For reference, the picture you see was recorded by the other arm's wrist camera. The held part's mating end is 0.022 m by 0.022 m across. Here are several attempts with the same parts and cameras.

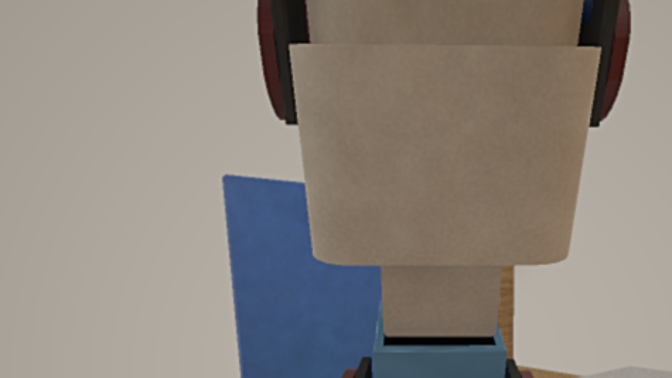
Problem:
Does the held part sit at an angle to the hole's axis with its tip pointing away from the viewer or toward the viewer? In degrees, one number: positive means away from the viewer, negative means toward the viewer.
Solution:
0
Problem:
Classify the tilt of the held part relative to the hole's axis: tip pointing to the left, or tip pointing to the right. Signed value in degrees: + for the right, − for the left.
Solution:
0
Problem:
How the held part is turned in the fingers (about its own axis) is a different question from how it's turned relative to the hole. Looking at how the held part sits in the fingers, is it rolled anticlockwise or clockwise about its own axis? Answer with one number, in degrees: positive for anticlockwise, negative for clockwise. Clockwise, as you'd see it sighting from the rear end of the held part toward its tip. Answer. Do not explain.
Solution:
0
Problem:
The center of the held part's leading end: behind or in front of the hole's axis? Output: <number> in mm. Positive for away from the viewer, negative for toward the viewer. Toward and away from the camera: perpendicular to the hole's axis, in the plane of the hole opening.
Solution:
0
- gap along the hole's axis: 2 mm

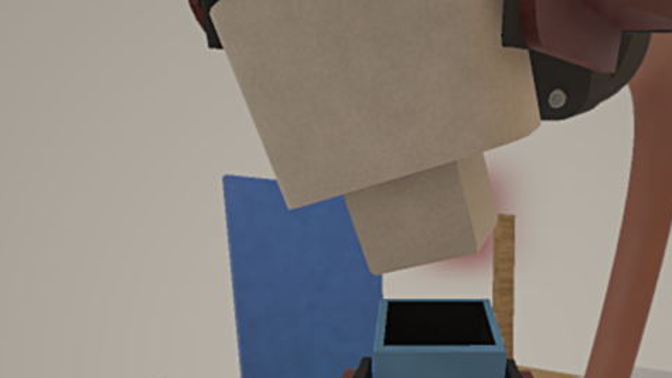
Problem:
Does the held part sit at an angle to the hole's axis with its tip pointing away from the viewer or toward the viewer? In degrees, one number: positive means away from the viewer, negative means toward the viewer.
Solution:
-5
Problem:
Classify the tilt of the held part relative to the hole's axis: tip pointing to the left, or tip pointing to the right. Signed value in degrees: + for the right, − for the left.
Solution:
17
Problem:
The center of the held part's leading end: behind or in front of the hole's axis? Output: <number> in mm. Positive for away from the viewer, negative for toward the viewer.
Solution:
3
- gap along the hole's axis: 15 mm

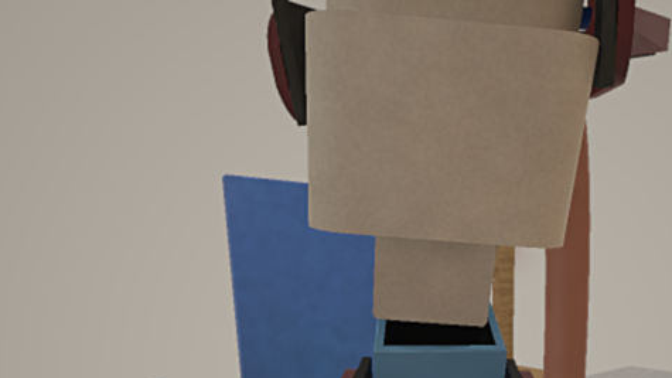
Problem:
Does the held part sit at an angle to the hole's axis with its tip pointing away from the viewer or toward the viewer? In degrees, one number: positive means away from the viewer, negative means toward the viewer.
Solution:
-8
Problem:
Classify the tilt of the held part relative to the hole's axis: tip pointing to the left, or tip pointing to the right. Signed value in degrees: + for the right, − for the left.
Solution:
-4
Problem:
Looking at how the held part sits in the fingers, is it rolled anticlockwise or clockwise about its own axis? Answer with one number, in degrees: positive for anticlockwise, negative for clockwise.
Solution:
13
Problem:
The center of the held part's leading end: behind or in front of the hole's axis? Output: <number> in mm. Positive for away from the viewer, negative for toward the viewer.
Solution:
0
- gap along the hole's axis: 3 mm

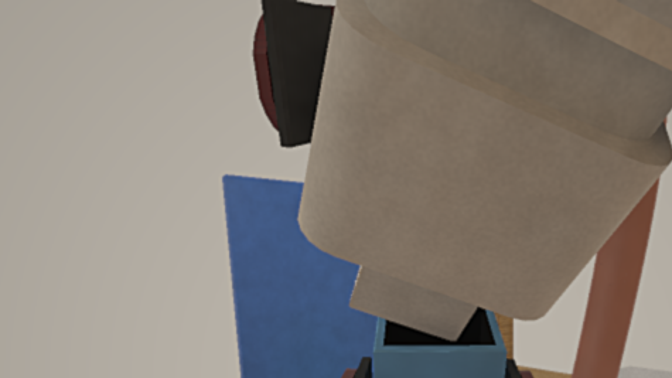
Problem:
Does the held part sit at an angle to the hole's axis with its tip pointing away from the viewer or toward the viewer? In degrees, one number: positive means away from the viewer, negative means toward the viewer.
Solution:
24
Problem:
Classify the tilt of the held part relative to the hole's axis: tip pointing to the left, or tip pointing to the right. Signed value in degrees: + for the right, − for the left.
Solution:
-19
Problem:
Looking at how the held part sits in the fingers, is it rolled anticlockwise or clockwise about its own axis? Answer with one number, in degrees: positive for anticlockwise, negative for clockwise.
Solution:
13
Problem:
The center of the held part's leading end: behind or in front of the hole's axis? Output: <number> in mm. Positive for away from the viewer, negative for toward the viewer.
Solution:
0
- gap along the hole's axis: 8 mm

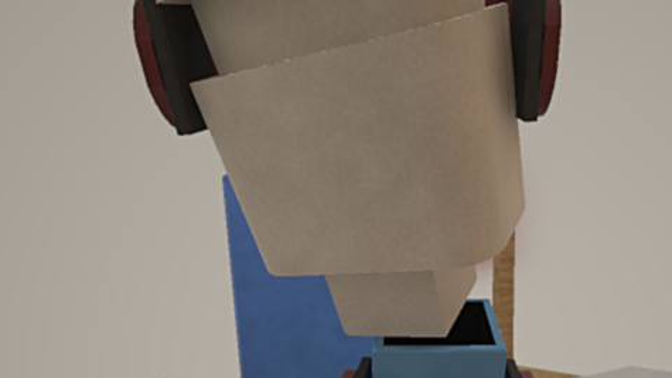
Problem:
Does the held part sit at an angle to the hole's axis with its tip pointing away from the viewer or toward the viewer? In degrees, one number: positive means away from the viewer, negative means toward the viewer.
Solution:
4
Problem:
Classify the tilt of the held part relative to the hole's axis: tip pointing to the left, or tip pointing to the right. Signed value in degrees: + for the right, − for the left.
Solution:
12
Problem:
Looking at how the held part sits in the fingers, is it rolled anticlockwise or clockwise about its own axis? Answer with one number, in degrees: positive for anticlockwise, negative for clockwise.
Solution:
-21
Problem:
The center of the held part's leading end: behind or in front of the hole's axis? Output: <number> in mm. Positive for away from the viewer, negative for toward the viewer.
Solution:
-1
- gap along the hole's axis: 3 mm

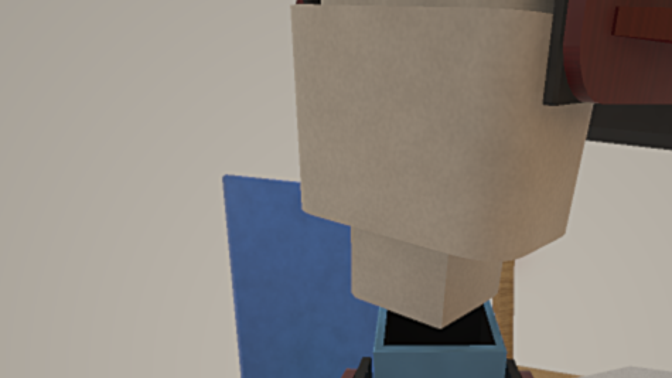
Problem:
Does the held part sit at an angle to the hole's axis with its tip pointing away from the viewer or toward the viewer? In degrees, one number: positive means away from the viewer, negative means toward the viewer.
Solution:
0
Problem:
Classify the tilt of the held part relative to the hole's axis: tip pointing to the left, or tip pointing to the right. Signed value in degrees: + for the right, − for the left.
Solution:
-4
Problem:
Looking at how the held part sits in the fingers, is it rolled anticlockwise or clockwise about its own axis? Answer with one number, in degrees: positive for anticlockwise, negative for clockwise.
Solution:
7
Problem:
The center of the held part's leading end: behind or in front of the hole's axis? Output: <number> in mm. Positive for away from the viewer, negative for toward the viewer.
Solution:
0
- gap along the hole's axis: 6 mm

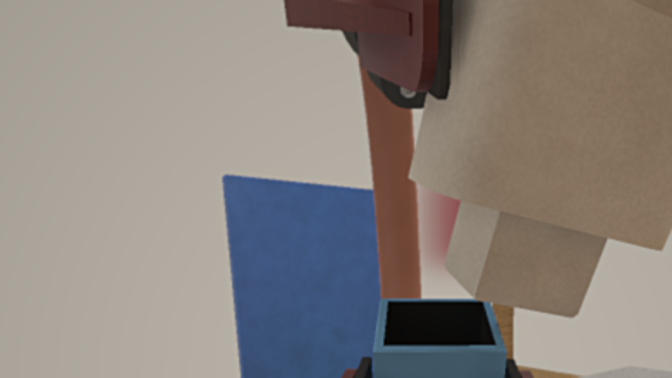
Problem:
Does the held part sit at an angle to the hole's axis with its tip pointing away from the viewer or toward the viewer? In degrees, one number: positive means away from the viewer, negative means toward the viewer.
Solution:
-9
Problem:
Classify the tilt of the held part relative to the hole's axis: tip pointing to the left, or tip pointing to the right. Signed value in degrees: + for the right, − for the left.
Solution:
-13
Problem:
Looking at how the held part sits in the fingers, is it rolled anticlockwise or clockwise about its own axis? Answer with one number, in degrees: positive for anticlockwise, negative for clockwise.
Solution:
1
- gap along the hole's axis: 7 mm
